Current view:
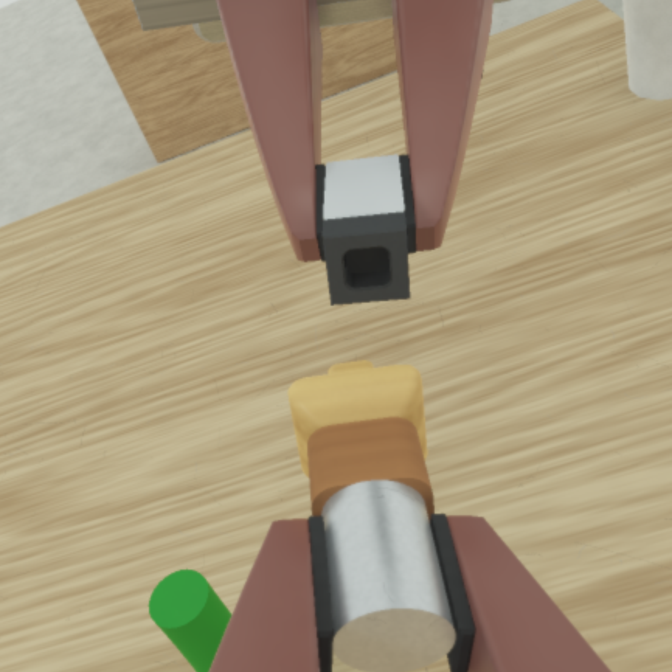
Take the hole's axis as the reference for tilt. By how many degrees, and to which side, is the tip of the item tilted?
5° to the left
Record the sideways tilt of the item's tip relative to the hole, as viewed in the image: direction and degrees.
Left, 5°
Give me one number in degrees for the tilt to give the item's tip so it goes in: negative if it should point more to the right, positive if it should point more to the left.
-5°
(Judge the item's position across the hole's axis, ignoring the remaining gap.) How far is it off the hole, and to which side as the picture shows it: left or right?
2.9 mm to the left
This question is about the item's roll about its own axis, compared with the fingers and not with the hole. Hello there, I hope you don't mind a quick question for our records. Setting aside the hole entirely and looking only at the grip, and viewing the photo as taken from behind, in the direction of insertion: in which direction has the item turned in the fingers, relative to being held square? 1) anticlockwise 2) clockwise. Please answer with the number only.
1
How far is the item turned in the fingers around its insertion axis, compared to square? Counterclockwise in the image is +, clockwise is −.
8°
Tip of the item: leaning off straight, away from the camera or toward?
Away
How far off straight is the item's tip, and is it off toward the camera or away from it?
3°, away from the camera
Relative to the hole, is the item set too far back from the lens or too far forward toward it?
Too far back from the lens, 9.3 mm.
